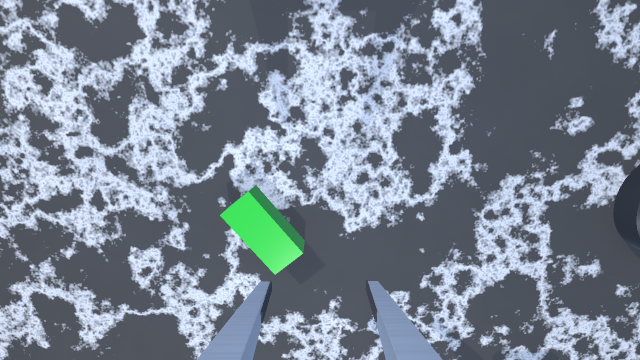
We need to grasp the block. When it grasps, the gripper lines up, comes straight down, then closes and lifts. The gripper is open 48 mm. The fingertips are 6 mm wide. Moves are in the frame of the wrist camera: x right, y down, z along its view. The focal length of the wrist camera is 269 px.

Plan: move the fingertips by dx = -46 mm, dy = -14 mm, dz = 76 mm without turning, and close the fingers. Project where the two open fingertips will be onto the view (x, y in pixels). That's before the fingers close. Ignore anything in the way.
(230, 230) and (291, 230)

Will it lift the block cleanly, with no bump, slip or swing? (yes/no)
yes

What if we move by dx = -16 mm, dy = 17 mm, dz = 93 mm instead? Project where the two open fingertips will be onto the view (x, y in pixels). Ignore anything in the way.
(273, 262) and (329, 262)

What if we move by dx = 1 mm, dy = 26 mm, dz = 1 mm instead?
(273, 335) and (366, 334)

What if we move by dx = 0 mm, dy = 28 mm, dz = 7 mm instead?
(274, 332) and (363, 331)

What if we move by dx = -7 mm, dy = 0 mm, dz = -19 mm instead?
(247, 302) and (356, 301)

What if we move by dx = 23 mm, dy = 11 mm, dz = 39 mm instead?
(317, 279) and (390, 278)

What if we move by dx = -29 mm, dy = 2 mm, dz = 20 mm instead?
(229, 275) and (311, 275)

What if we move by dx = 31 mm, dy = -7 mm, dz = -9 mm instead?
(332, 278) and (432, 277)

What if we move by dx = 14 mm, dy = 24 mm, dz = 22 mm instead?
(301, 311) and (382, 310)
